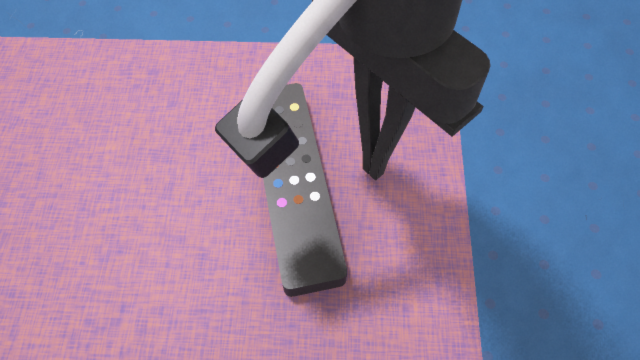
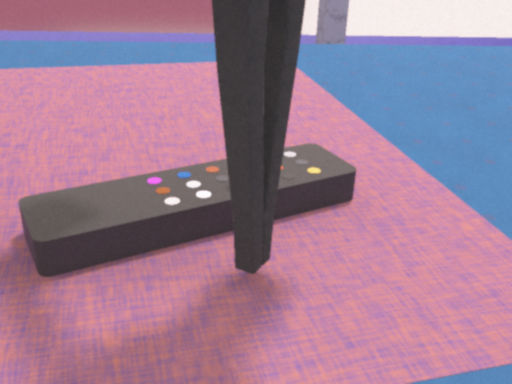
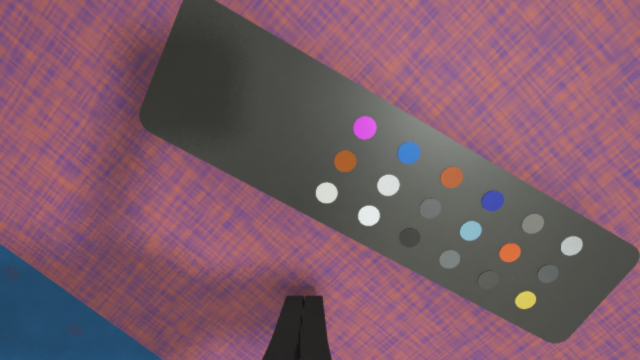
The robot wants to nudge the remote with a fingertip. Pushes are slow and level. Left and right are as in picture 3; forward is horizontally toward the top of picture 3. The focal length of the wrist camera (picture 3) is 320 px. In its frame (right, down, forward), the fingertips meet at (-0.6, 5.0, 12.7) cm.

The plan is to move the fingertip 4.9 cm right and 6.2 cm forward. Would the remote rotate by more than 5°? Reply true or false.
true
